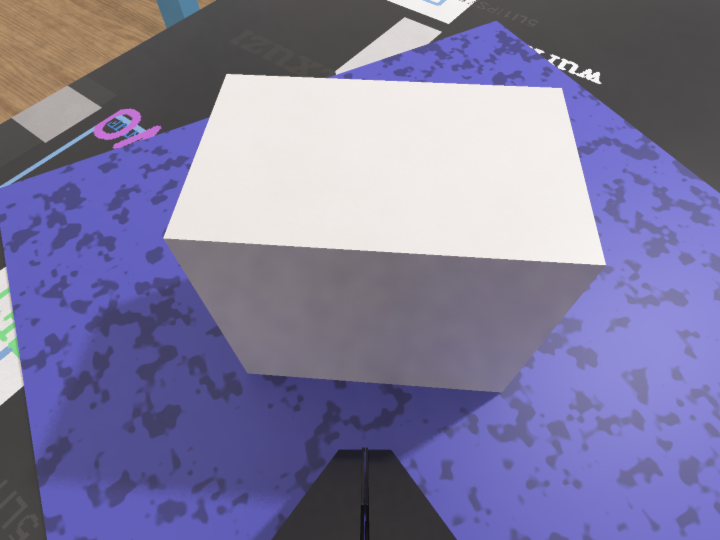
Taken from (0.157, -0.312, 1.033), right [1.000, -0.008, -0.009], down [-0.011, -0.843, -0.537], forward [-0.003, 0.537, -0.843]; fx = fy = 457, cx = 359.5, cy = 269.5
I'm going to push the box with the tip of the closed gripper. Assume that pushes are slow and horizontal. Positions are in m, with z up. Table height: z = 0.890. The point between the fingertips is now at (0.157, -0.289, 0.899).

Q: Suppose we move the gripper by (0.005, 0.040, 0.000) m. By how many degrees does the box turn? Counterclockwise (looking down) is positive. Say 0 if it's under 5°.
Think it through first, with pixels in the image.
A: The push goes from (365, 461) to (378, 329).
In the image, it goes mostly up.
The center of mass is at (380, 252). Projected to the push's height, it's at (378, 300).
The push's line passes through the center of mass.
Pushing up, through the center of mass, slides it with almost no turn.
Answer: 0
